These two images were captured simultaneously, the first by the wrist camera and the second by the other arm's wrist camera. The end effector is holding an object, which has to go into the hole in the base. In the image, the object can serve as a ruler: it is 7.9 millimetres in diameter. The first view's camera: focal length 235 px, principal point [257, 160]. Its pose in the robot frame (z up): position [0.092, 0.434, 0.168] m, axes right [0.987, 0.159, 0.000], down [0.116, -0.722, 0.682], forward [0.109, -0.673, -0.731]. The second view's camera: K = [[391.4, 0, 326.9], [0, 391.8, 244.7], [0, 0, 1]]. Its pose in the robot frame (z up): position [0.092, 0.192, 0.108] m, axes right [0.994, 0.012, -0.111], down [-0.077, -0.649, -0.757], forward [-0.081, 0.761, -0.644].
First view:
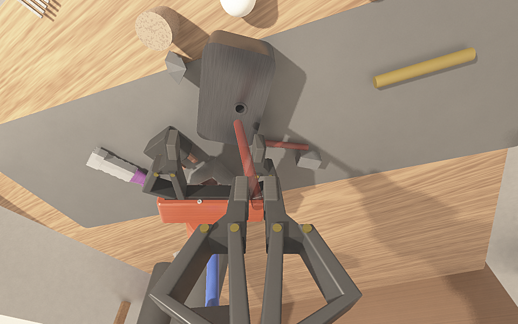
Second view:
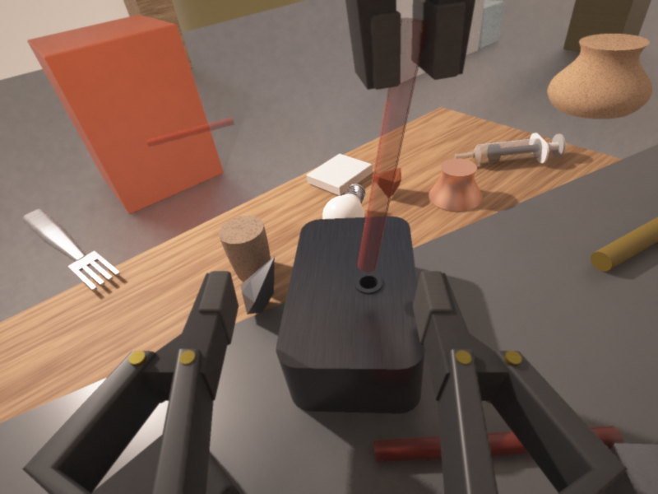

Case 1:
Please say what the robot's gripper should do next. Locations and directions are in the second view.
Swing the object's tail end 11° to the left and 2° toward the viewer, pivoting on its tip. Move the object 5.4 mm away from the viewer. Then push it straight in.
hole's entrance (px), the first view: [240, 109]
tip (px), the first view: [237, 123]
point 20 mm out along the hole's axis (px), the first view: [238, 121]
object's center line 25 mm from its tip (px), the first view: [242, 139]
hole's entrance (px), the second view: [368, 282]
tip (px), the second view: [366, 266]
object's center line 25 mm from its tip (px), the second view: [376, 218]
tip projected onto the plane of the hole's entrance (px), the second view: [368, 290]
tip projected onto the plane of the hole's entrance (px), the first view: [238, 113]
